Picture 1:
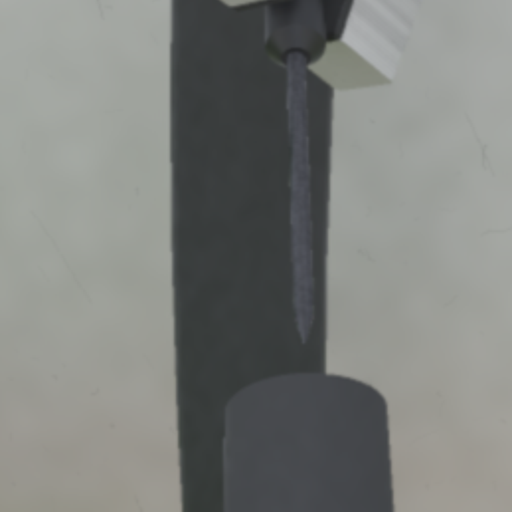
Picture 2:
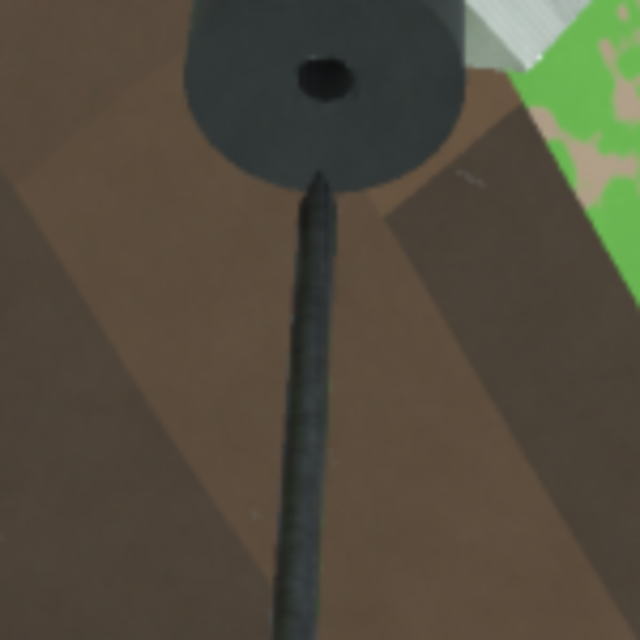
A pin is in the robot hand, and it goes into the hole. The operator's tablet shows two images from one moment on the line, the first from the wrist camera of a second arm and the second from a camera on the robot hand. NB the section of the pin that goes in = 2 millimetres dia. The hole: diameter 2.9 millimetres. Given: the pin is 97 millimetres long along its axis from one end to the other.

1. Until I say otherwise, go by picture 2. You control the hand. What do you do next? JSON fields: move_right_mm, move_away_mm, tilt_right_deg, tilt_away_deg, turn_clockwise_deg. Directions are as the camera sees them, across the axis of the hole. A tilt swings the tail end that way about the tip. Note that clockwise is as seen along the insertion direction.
{"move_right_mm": 0.0, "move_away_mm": 0.0, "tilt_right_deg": 0, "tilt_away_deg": 0, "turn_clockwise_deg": 0}
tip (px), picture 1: (304, 342)
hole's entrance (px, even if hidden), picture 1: (306, 412)
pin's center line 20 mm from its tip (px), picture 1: (299, 174)
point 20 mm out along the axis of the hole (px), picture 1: (301, 234)
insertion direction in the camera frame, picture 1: [0.06, 0.86, -0.50]
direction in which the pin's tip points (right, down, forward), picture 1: [0.06, 0.86, -0.50]
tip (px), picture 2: (320, 172)
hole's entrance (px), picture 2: (325, 84)
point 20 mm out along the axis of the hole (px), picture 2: (311, 336)
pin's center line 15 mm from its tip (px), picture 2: (309, 372)
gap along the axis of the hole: 7.5 mm
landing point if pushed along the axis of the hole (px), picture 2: (325, 84)
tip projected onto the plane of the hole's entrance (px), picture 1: (306, 412)
